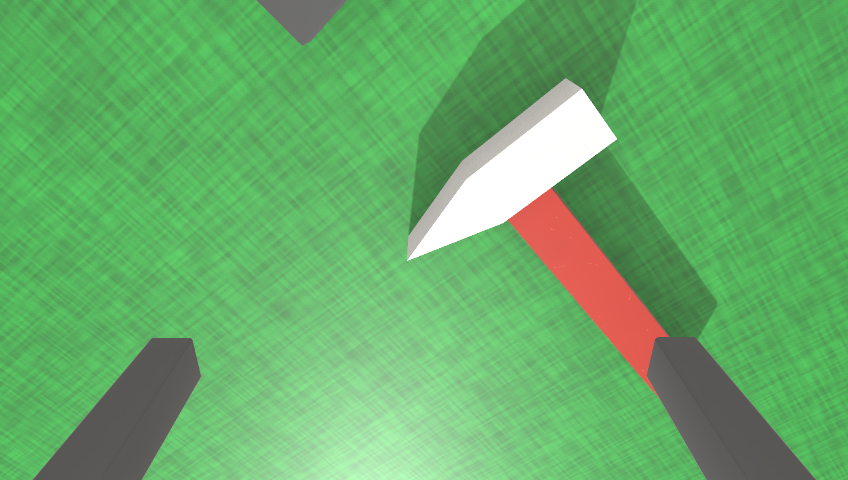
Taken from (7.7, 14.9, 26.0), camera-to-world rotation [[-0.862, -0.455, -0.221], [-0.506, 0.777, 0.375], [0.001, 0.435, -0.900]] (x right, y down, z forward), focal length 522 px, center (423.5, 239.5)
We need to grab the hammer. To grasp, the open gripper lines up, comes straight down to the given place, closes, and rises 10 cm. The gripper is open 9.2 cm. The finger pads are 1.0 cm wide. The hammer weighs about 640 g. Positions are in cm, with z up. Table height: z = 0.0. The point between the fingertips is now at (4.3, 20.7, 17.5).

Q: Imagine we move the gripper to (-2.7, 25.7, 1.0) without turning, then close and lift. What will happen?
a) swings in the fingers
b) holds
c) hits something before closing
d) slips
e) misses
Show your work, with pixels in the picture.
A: Open fingertips: (403, 280) and (569, 280)
Their height above the table: 1.0 cm
Way in: a finger hits the hammer at (591, 283).
Answer: c

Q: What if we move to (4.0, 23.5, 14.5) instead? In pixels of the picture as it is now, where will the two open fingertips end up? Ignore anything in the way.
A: (212, 362) and (546, 362)

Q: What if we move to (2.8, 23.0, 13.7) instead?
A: (270, 348) and (585, 348)

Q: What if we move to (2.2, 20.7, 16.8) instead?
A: (296, 375) and (708, 375)
